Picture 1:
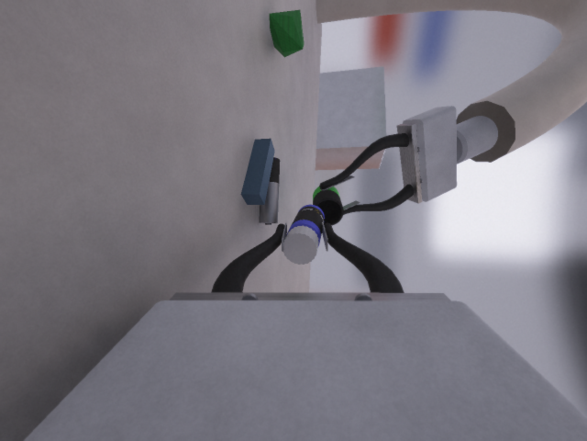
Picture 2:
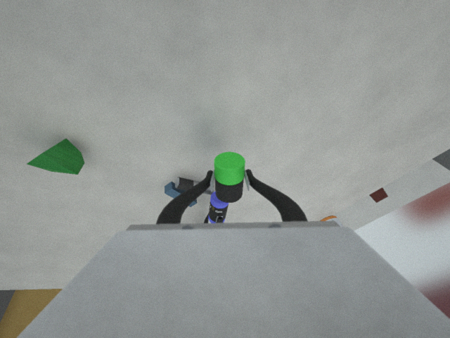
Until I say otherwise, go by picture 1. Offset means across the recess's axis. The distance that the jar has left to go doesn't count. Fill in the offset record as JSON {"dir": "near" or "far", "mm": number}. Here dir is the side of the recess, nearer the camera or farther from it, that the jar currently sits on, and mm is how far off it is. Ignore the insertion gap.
{"dir": "near", "mm": 6.9}
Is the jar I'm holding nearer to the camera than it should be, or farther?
It's nearer than it should be.
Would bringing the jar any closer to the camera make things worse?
Yes
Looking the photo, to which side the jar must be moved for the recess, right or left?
Right
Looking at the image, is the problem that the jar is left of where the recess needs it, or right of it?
It's left of it.
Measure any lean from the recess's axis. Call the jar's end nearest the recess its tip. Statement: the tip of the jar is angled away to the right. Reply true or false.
true
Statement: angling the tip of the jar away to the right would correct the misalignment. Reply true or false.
false
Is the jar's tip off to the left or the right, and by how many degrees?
The right, 6°
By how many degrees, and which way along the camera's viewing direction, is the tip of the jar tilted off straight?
6° away from the camera
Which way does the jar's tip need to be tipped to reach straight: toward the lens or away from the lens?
Toward the lens, by 6°.
